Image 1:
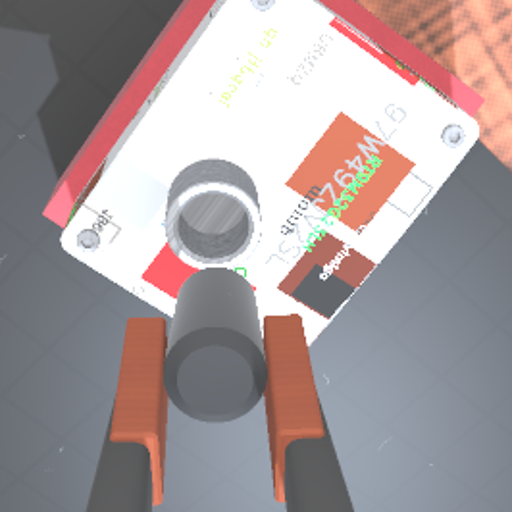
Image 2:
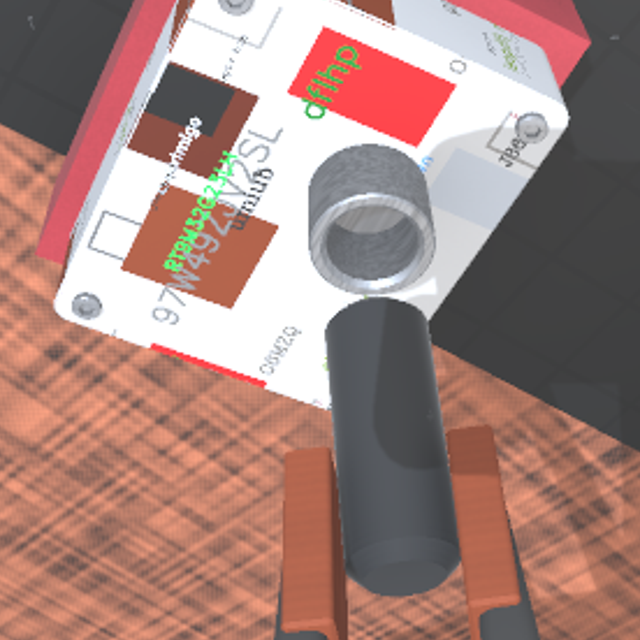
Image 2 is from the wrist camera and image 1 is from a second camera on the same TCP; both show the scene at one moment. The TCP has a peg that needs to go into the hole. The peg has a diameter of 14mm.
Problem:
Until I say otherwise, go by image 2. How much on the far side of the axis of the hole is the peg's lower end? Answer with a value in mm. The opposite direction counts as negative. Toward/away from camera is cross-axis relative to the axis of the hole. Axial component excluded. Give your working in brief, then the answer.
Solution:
Image 2: tip at [375, 319], hole at [372, 247]
Image 1: tip at [216, 302], hole at [213, 228]
Let g be the gap along the axis, d the offset away from image 2's camera, and s the offset to the right in image 2
s ≈ -0.5 mm
In image 2 it looks 9.7 mm out along the axis: 0.6 g + 0.8 d = 9.7
In image 1 it looks 13.2 mm out along the axis: 0.39 g - 0.92 d - 0.07 s = 13.2
Solving: g = 22.5 mm, d = -4.8 mm
=> -4.8
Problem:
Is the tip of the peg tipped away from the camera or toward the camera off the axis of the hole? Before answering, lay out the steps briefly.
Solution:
If it were straight, the peg would be seen about 40° from end-on
It's seen about 53° from end-on
Its tail end leans 53 - 40 = 13° away from the camera, so its tip points toward the camera
=> toward
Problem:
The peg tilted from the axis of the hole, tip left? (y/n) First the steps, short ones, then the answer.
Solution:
Tip at [375, 319]
30 mm back along its center line: [397, 514]
If it were straight, that would be at [388, 484]
The difference has a component of 7.2 px right
At about 8.37 px/mm, that's 7.2 / 8.37 = 0.9 mm
Its tail end leans asin(0.9 / 30) = 2° that way, so its tip points left
=> yes
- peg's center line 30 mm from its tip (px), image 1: [215, 359]
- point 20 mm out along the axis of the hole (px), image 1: [214, 272]
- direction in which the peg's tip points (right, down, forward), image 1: [-0.01, -0.02, 1.00]
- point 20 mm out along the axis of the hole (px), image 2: [380, 333]
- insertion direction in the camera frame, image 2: [0.00, -0.66, 0.75]
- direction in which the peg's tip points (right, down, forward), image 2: [-0.06, -0.80, 0.60]
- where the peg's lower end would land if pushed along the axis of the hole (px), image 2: [366, 222]
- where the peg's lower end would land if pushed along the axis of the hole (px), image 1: [215, 250]
